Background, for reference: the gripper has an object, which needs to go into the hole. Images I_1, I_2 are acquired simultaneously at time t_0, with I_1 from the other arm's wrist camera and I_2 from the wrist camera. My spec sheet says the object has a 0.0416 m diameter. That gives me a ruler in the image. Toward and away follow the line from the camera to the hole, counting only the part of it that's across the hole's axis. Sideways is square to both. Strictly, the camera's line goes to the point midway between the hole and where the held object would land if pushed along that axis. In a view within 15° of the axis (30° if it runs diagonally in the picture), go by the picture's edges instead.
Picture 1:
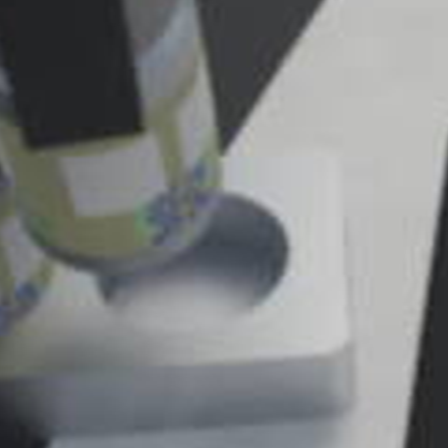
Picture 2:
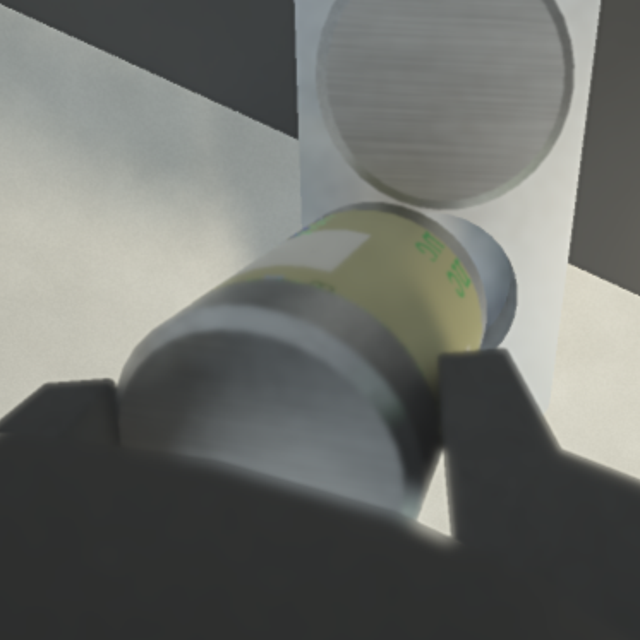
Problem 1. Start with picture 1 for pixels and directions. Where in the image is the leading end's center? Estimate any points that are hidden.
(121, 191)
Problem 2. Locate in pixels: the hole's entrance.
(191, 258)
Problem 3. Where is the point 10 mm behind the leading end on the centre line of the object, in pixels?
(113, 161)
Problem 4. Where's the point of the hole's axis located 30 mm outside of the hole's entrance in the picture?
(170, 150)
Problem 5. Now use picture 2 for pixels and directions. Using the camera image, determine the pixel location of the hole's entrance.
(429, 299)
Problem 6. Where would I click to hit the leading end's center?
(384, 302)
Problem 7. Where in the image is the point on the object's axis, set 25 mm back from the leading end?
(342, 357)
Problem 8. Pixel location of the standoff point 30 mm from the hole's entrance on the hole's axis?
(430, 350)
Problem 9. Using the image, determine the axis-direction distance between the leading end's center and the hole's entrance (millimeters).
29
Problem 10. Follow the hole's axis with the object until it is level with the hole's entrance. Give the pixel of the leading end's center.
(391, 260)
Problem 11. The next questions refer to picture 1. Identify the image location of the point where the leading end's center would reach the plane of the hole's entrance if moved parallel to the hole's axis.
(144, 293)
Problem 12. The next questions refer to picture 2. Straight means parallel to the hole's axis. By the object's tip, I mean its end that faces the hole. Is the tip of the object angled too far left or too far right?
Too far right
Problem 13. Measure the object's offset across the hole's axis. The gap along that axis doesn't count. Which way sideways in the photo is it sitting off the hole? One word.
left
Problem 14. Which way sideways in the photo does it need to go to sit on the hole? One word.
right
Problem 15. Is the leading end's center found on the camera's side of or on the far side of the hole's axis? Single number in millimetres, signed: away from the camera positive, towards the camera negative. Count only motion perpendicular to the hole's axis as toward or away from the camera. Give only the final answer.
-9
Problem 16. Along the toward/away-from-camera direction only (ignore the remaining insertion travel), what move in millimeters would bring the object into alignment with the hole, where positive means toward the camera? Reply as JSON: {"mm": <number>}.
{"mm": -9}
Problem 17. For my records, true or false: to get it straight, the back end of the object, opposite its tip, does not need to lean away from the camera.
True
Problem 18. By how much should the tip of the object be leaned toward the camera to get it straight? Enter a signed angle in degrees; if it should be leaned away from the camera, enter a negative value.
-1.9°
